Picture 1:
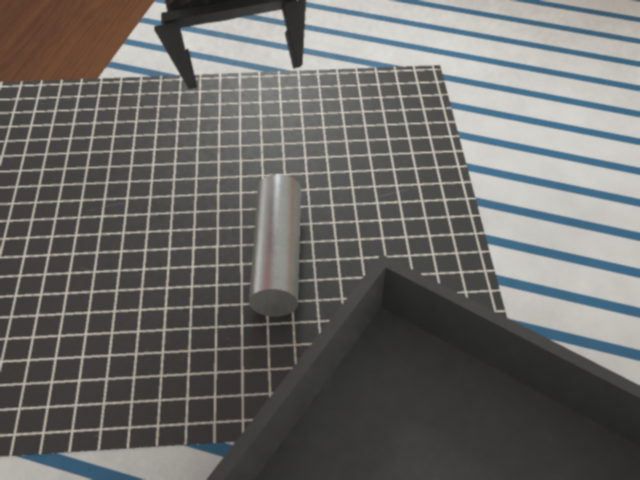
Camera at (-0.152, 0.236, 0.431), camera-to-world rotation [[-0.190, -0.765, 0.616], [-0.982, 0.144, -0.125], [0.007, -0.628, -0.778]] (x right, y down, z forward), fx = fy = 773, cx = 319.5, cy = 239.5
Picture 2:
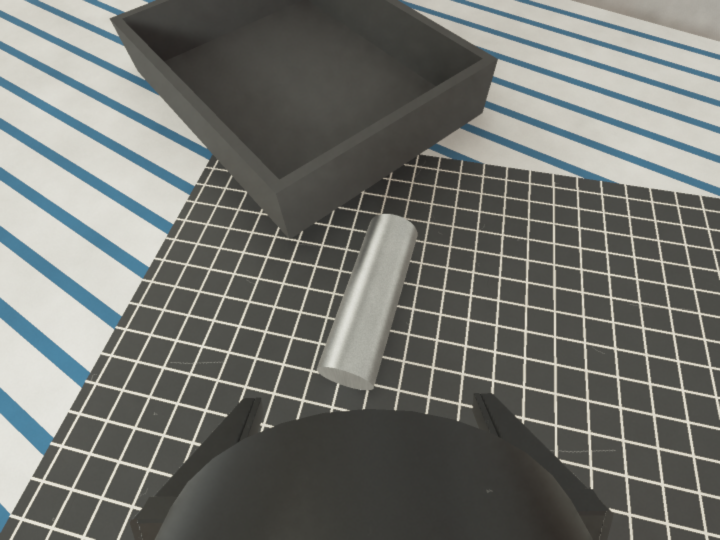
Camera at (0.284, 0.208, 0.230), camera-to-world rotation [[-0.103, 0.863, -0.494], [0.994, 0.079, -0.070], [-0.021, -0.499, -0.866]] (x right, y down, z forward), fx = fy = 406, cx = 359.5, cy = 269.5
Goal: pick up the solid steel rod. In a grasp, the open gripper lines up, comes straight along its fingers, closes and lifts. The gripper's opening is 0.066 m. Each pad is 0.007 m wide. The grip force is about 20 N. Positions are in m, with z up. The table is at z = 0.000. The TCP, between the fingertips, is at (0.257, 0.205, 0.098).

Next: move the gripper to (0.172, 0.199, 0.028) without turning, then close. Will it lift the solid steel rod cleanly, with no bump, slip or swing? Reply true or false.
false
